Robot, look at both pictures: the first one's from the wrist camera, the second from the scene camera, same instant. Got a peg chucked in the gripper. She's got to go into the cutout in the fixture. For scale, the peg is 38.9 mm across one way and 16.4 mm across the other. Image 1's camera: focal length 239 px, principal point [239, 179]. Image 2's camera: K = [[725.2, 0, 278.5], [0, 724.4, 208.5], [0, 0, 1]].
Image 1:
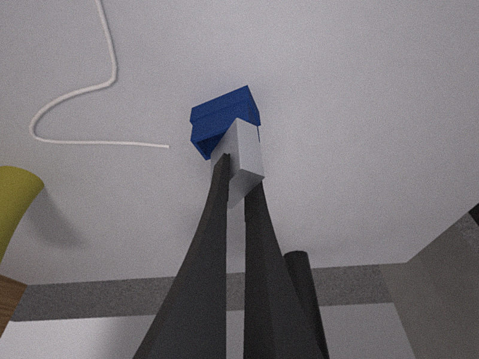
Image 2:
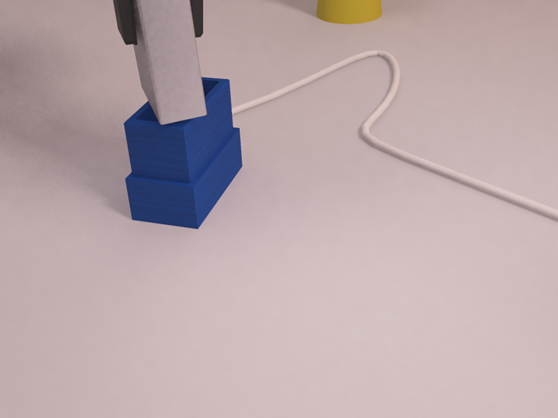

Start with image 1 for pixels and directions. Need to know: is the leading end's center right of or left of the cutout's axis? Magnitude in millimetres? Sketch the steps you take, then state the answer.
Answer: Leading end at [232, 141], cutout at [225, 141]
Gap along the axis ≈ 2.3 mm
Pushed straight in, it lands at [232, 139]
Its miss has a component of 7.2 px right
Scale that way ≈ 1.39 px/mm
Offset = 7.2 / 1.39 = 5.2 mm
Final answer: Right, 5.2 mm

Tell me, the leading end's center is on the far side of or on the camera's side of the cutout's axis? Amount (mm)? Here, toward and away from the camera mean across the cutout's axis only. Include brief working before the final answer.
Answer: Image 1: leading end at [232, 141], cutout at [225, 141]
Image 2: leading end at [172, 99], cutout at [179, 99]
Let g be the gap along the axis, d the offset away from image 1's camera, and s the offset to the right in image 1
s ≈ 5.1 mm
In image 1 it looks -0.4 mm out along the axis: 0.66 g + 0.75 d - 0.02 s = -0.4
In image 2 it looks 0.1 mm out along the axis: 0.92 g + 0.3 d - 0.24 s = 0.1
Solving: g = 2.2 mm, d = -2.3 mm
Final answer: Camera's side, 2.3 mm

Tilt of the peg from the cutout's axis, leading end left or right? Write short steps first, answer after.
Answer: Leading end at [232, 141]
30 mm back along its center line: [234, 174]
If it were straight, that would be at [233, 173]
The difference has a component of 1.6 px right
At about 1.59 px/mm, that's 1.6 / 1.59 = 1.0 mm
Its tail end leans asin(1.0 / 30) = 2° that way, so its leading end points left
Final answer: Left

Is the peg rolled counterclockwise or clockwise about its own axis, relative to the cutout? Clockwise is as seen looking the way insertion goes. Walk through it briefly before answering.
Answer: Across its leading end, its midline runs from [222, 137] to [242, 145]
Matched to the cutout, that would run from [227, 133] to [237, 148]
So it's rolled about 36° counterclockwise
Final answer: Counterclockwise

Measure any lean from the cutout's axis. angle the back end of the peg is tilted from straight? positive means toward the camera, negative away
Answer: -2°

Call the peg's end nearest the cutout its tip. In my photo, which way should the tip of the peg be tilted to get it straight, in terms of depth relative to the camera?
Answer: Away from the camera
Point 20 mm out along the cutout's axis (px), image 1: [225, 161]
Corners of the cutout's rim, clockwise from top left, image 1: [195, 142], [246, 124], [255, 141], [207, 157]
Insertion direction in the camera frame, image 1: [-0.03, -0.77, 0.64]
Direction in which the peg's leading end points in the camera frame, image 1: [-0.06, -0.79, 0.61]
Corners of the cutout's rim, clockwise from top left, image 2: [134, 119], [179, 77], [219, 80], [179, 123]
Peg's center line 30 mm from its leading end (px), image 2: [158, 17]
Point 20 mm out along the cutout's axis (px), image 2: [173, 46]
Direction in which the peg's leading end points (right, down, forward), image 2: [0.08, 0.84, 0.53]
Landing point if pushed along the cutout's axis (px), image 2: [173, 105]
